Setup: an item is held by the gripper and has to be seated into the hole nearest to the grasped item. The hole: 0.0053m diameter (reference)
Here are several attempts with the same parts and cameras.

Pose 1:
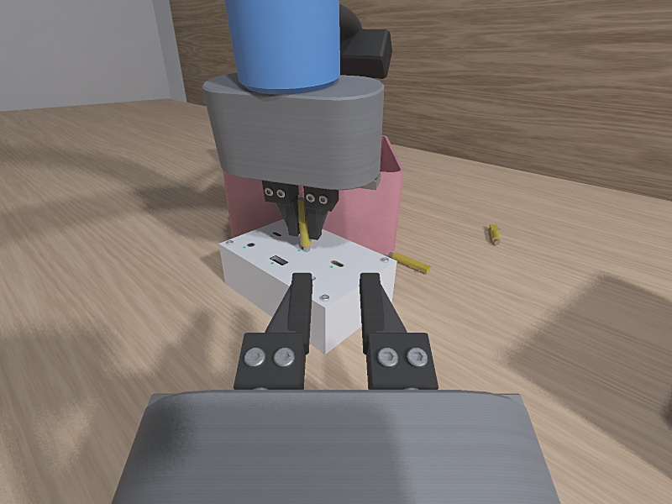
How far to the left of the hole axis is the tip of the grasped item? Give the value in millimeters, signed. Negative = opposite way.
-1.1

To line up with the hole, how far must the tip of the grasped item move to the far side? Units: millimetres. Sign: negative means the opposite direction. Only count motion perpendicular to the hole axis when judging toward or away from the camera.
3.8

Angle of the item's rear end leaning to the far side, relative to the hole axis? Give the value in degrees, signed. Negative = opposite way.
1.2
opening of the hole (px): (305, 247)
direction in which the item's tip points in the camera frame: [0.04, 0.88, 0.48]

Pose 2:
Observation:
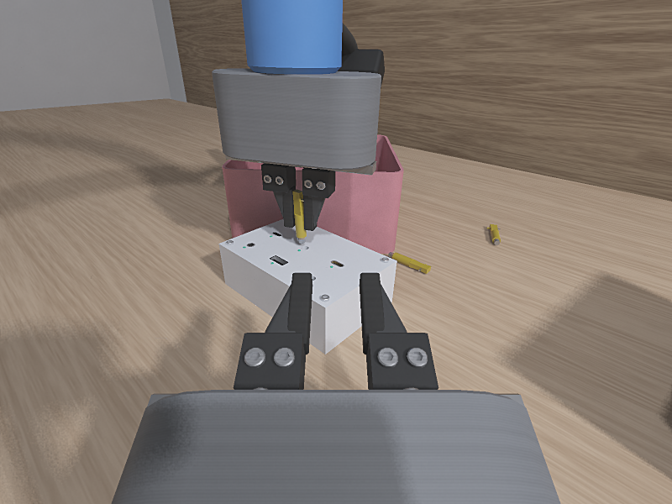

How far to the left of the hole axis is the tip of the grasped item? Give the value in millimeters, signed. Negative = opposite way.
2.0

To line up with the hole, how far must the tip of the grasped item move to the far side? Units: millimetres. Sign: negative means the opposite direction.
-2.8

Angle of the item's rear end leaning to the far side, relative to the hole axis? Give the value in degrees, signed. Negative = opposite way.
1.1
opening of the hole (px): (305, 247)
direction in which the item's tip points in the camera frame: [0.03, 0.88, 0.48]
